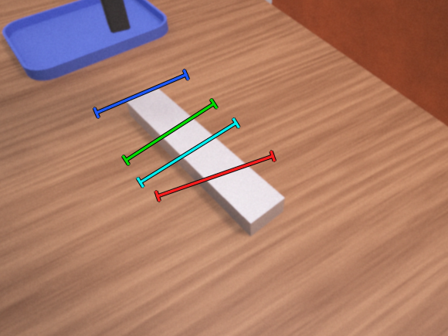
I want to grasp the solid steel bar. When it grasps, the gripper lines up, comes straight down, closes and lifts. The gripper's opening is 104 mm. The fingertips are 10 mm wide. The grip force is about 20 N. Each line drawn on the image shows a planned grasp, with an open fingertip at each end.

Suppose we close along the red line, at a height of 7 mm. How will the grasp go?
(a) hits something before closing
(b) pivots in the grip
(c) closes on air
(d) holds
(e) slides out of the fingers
b
